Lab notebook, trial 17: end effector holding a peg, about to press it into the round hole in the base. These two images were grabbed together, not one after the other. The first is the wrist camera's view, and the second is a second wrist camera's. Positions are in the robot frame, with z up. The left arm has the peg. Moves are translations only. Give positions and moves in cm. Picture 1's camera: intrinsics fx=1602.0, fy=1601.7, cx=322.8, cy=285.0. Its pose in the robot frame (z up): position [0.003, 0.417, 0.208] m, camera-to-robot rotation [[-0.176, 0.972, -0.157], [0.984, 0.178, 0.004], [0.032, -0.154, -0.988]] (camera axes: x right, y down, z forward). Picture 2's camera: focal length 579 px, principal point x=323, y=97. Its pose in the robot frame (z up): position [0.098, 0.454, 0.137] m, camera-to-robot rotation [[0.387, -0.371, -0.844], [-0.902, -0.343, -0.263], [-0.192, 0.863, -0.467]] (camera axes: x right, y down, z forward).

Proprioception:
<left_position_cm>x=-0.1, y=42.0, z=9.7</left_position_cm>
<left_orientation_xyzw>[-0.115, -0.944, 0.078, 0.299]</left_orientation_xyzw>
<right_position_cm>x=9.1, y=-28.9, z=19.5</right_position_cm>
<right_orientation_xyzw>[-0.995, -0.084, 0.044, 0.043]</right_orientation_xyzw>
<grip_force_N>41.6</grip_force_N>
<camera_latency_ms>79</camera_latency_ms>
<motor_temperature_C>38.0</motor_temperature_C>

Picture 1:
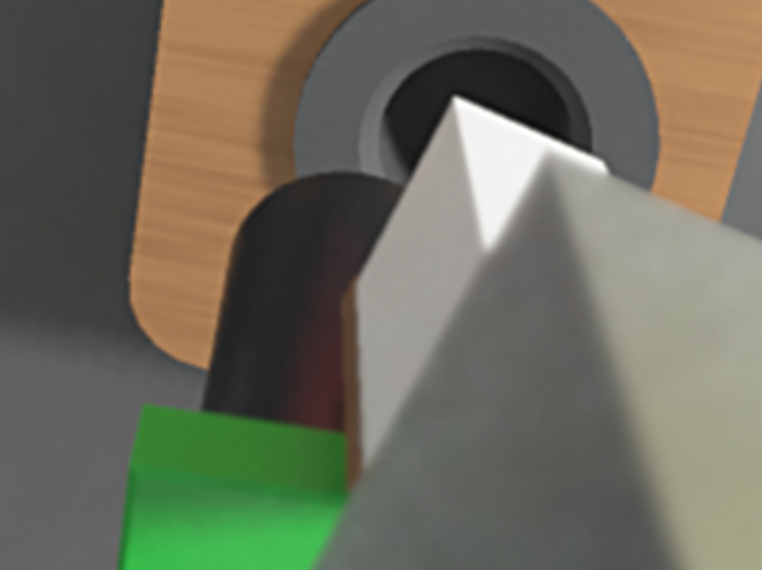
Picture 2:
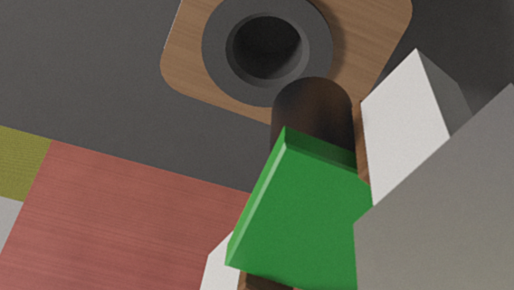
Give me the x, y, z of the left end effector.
x=-0.1, y=42.0, z=9.7
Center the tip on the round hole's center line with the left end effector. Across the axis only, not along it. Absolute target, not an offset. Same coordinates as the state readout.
x=-0.3, y=43.1, z=9.8
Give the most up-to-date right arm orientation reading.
[-0.995, -0.084, 0.044, 0.043]
